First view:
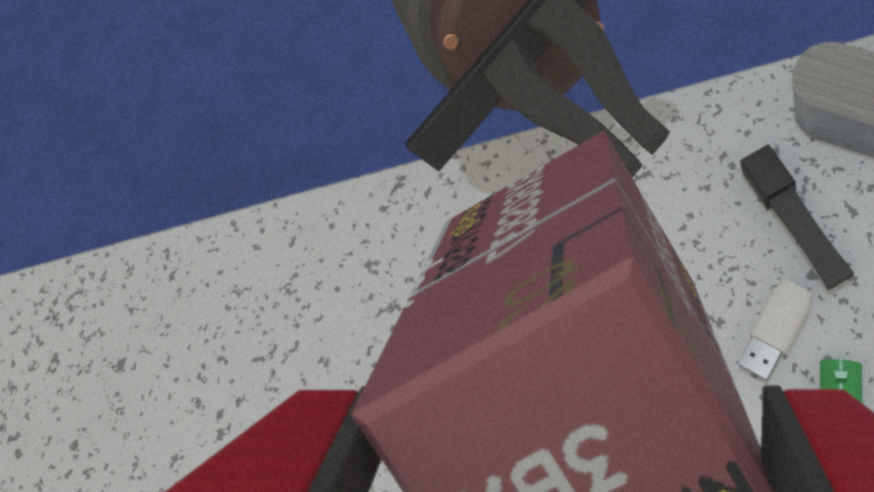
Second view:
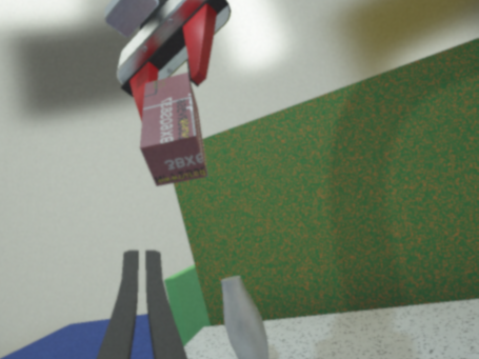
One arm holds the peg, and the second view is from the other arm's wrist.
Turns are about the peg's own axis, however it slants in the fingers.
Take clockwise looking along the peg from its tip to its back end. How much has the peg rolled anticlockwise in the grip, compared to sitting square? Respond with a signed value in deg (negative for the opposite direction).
-30
